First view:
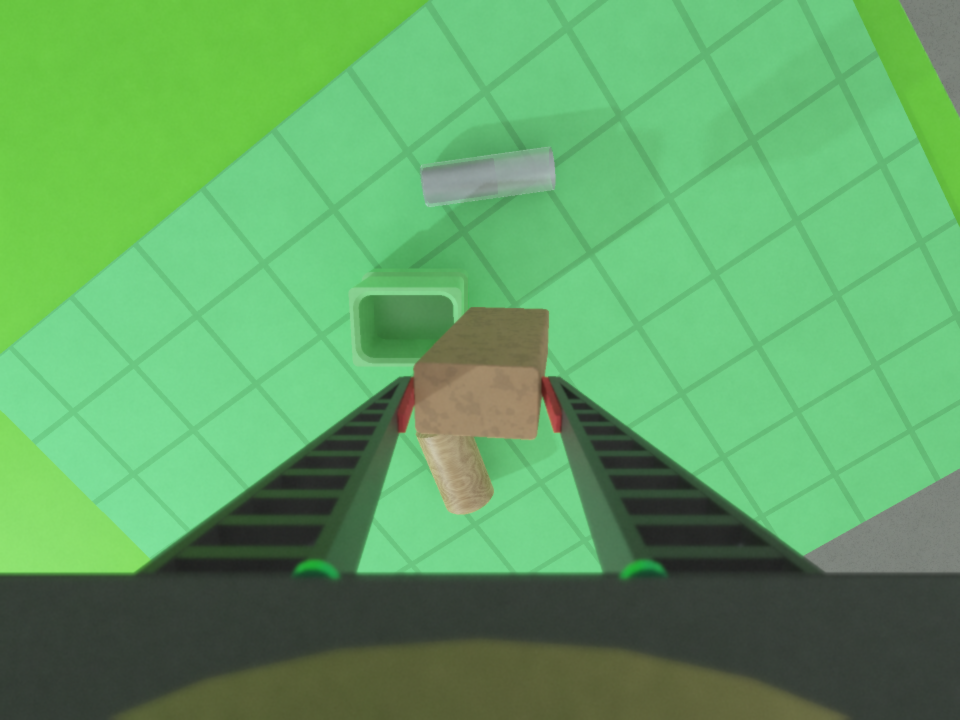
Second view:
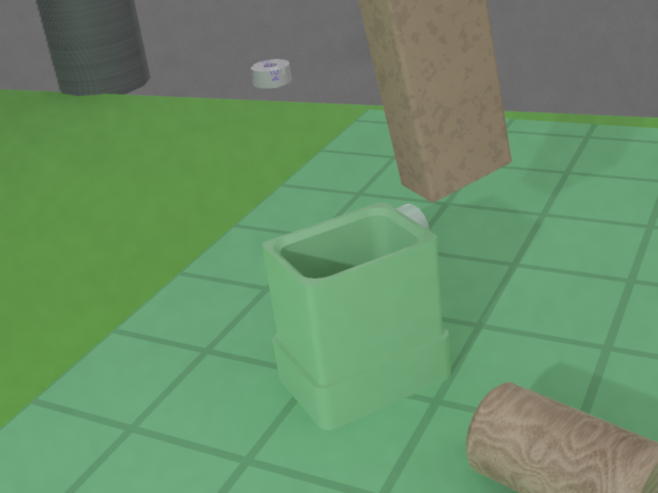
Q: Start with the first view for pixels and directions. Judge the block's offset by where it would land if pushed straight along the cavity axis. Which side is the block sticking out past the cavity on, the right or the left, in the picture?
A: right
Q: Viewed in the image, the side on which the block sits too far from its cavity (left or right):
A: Right
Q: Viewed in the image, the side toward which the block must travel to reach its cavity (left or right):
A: Left
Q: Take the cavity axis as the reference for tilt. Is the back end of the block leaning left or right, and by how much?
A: Left, 9°
